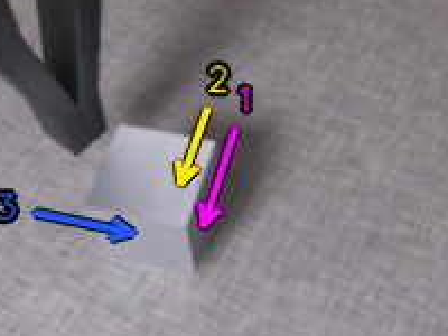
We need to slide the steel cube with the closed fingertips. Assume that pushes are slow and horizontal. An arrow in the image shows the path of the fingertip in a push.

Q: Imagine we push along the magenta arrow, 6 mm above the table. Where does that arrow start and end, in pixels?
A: From (234, 129) to (203, 225)

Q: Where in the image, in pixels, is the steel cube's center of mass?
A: (158, 200)

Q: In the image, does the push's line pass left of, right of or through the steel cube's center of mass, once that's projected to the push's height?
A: Right of it

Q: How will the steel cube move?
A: It slides, and turns clockwise by about 50° (seen from above).
